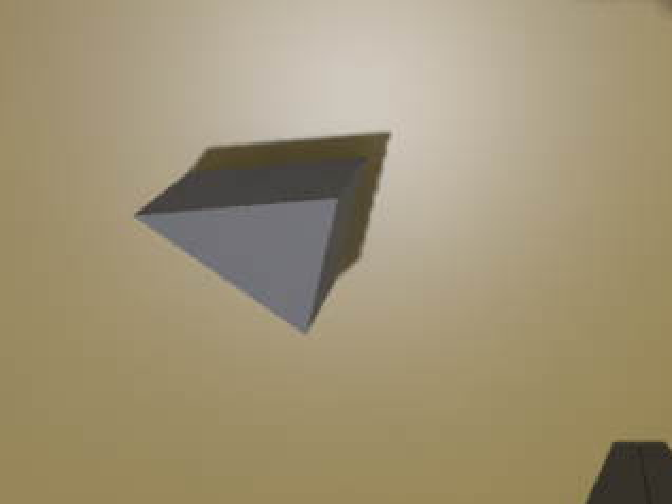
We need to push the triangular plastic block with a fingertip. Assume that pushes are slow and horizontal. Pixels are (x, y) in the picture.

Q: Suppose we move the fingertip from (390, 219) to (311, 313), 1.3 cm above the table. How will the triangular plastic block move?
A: It slides, and turns clockwise by about 20° (seen from above).
